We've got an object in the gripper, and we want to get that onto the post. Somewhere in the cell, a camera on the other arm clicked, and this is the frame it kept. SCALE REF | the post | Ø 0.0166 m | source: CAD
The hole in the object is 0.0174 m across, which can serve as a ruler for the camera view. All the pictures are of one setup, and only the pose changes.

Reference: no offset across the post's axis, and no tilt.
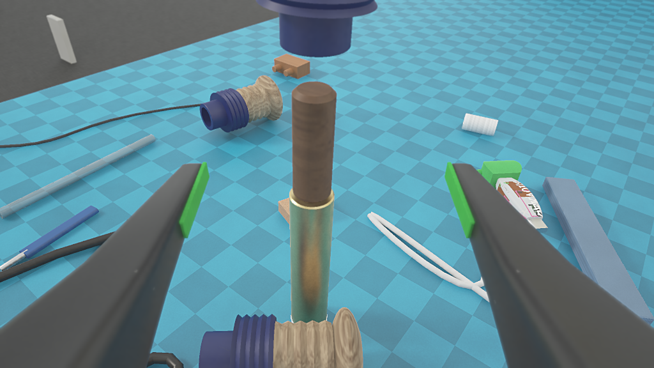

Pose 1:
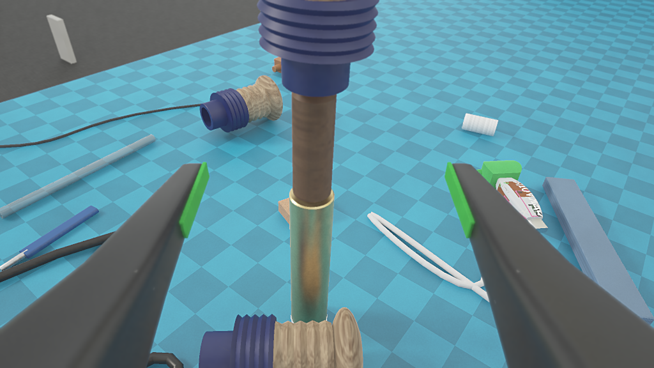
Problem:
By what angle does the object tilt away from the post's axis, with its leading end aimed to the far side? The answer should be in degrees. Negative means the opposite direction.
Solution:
0
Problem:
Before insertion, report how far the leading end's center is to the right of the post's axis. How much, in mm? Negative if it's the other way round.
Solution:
0

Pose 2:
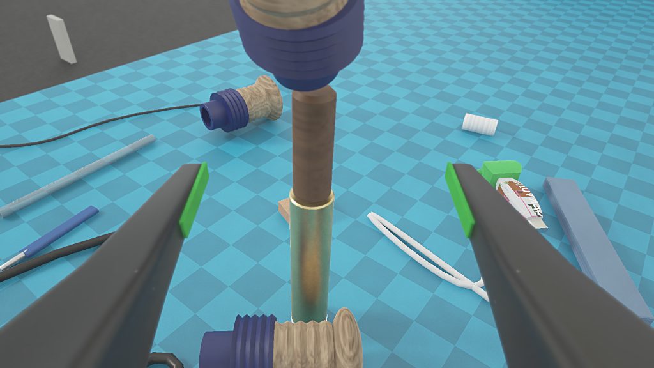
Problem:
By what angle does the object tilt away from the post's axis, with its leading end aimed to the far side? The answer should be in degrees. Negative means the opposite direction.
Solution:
27
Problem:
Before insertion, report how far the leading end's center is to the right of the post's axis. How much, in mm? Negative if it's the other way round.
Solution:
-3

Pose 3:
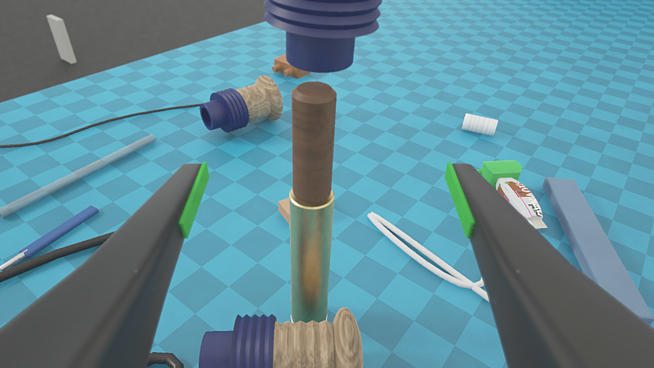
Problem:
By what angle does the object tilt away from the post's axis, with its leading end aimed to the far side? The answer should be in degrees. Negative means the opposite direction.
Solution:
0
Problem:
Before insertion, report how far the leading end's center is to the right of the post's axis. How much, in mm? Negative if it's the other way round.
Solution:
2

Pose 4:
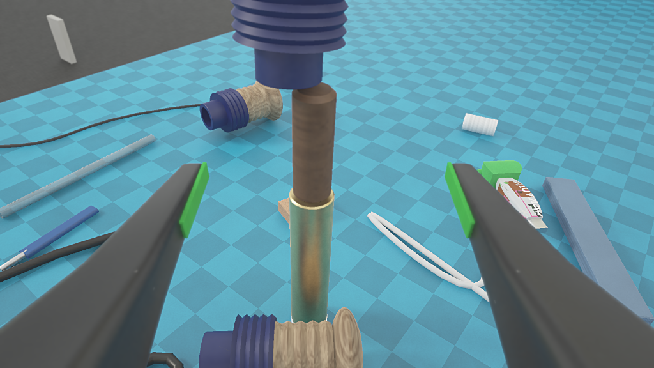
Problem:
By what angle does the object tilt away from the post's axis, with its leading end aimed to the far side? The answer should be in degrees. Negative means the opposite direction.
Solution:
-5
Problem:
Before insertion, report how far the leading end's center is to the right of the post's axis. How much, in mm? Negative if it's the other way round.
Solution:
-9

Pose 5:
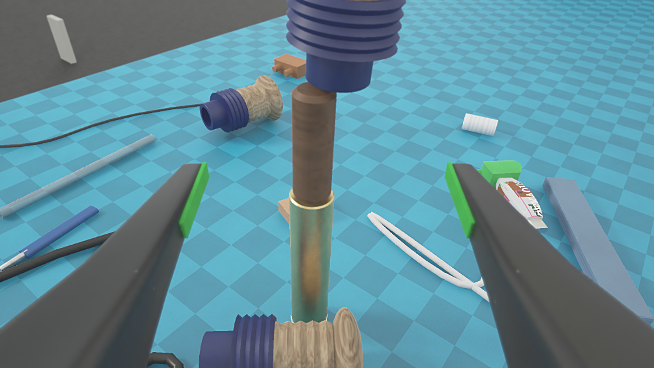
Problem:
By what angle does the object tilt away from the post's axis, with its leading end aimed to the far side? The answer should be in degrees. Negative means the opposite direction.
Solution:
1
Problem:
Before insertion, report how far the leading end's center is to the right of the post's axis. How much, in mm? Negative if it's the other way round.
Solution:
8

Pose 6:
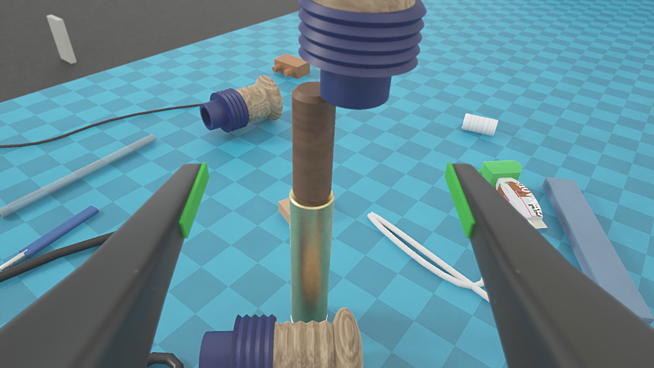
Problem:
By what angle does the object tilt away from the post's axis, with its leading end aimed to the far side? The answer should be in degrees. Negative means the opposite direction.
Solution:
0
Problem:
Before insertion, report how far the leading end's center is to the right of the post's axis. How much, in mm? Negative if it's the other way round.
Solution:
14

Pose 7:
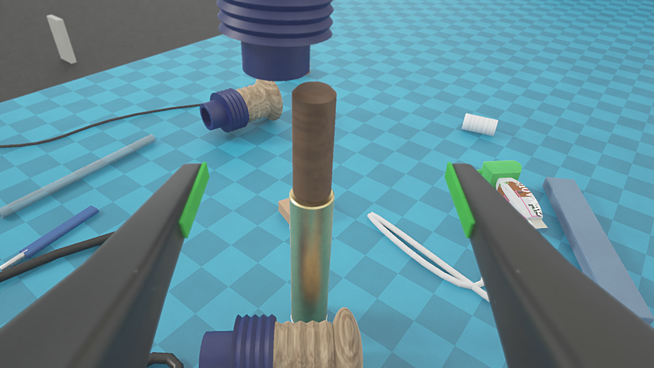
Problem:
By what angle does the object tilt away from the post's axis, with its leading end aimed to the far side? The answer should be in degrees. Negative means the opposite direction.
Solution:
-2
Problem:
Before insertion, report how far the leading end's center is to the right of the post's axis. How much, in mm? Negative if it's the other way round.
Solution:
-14
